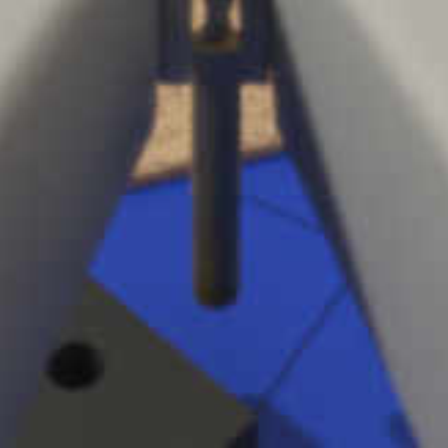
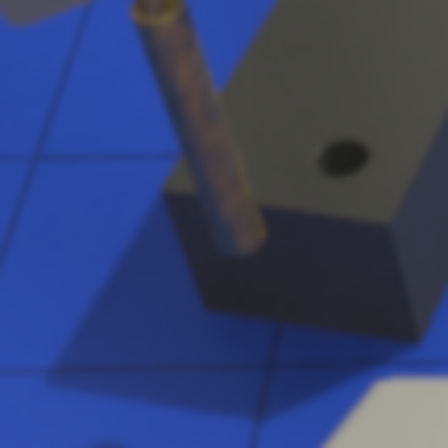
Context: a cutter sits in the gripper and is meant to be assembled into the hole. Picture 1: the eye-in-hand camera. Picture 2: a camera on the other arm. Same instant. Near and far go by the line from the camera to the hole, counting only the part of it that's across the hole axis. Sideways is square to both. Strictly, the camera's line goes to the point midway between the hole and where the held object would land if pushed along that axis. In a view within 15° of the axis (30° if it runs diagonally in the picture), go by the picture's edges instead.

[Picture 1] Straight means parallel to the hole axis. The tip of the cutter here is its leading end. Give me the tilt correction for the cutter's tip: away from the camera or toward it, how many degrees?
Away from the camera, 2°
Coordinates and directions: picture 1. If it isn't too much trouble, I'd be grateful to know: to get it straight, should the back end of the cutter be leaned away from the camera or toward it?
Toward
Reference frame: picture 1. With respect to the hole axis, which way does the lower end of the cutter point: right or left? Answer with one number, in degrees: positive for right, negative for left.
-1
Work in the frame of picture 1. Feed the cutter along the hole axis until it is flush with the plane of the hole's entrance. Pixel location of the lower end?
(216, 305)
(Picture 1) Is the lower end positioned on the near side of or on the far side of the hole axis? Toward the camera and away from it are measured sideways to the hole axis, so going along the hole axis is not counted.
far side
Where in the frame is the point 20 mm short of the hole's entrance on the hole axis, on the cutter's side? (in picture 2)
(300, 6)
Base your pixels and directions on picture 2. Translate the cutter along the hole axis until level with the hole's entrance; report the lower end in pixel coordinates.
(244, 250)
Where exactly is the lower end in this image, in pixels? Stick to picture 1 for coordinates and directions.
(216, 295)
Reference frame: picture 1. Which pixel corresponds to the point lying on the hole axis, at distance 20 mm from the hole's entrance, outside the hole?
(63, 204)
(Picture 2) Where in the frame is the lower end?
(241, 240)
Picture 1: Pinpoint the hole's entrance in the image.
(76, 364)
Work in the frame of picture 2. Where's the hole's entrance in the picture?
(341, 157)
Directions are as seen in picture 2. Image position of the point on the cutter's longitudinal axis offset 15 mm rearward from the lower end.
(203, 133)
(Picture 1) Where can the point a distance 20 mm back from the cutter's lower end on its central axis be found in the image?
(216, 132)
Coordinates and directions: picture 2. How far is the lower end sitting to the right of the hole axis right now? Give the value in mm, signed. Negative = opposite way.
-11.8
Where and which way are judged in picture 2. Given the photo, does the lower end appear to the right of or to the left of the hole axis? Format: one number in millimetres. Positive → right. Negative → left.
-11.8
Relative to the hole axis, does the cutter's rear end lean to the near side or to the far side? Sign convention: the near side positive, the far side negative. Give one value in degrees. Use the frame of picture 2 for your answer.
2
